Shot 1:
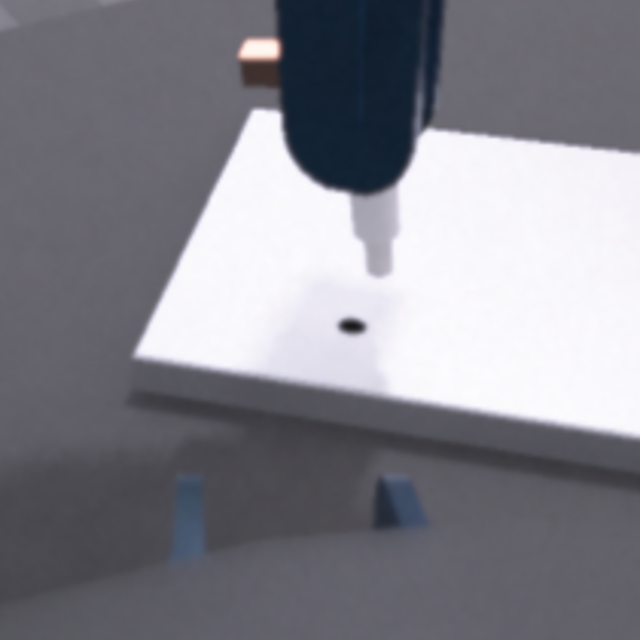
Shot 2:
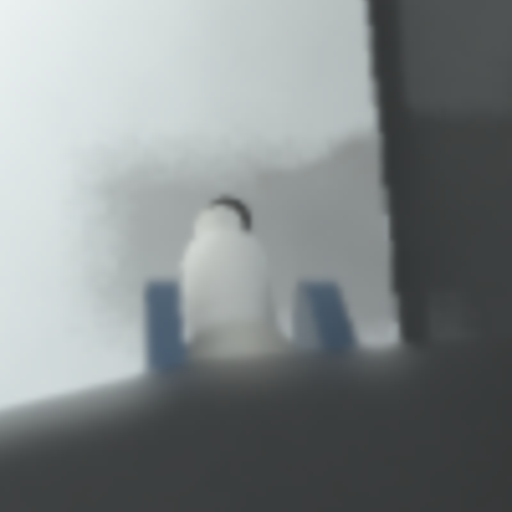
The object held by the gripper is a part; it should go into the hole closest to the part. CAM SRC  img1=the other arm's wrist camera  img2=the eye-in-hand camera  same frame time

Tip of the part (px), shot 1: (380, 270)
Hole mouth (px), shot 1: (352, 326)
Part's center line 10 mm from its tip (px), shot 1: (374, 201)
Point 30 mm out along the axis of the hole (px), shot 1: (366, 111)
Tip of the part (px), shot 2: (219, 226)
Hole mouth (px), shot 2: (227, 220)
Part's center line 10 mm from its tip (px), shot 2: (228, 294)
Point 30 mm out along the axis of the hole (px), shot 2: (221, 394)
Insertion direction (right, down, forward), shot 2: [0.08, -0.16, 0.98]
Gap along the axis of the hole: 9 mm
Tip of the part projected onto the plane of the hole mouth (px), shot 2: (221, 185)
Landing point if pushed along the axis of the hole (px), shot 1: (375, 328)
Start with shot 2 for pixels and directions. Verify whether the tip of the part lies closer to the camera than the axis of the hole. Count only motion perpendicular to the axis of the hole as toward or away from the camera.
Yes
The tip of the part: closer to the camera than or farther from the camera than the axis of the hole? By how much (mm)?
3 mm closer
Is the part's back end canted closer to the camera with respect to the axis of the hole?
No
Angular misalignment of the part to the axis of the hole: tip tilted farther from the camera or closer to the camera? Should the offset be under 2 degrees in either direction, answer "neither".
Closer
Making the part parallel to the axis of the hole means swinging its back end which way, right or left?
Left
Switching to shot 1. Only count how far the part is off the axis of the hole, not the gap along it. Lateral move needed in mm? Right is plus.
-3 mm
